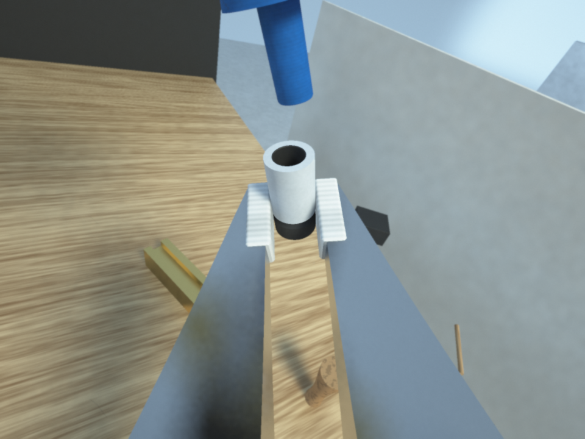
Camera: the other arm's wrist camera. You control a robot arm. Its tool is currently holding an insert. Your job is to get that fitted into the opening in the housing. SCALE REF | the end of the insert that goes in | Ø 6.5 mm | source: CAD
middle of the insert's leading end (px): [295, 98]
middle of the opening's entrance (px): [288, 155]
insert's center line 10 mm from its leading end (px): [283, 34]
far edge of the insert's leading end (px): [295, 92]
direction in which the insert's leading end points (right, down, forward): [0.19, 0.74, 0.65]
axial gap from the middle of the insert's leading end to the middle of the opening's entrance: 11.4 mm
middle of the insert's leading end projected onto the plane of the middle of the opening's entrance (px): [299, 151]
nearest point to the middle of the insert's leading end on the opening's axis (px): [283, 102]

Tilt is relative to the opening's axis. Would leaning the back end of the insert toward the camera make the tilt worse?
No
